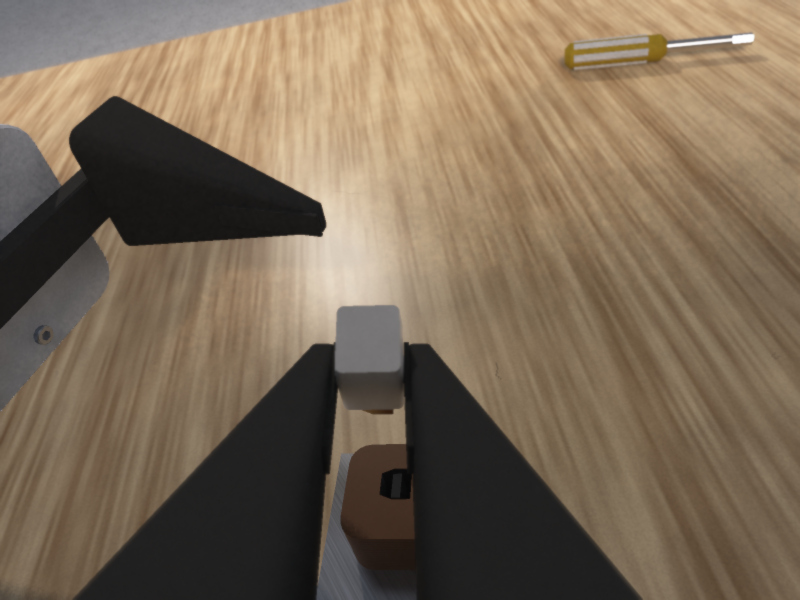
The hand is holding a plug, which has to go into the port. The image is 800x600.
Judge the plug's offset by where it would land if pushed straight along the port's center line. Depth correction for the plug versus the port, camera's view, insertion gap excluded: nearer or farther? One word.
nearer
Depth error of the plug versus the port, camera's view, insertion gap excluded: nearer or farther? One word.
farther
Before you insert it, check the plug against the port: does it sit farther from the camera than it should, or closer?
Farther
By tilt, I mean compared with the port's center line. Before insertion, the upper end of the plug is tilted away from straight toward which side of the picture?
Right
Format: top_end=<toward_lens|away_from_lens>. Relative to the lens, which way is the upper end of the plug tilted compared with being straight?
top_end=toward_lens
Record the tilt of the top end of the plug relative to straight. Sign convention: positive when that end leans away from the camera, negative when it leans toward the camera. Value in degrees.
-21.2°
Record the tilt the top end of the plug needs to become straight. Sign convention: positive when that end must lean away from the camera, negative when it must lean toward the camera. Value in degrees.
21.2°
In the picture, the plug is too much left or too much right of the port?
Too much right
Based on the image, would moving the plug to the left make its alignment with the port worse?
No
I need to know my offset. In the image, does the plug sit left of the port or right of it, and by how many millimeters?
Right of it, 1.9 mm
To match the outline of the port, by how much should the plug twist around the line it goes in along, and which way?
Clockwise, 4.1°.
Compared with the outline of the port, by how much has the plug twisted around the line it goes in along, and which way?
Anticlockwise, 4.1°.
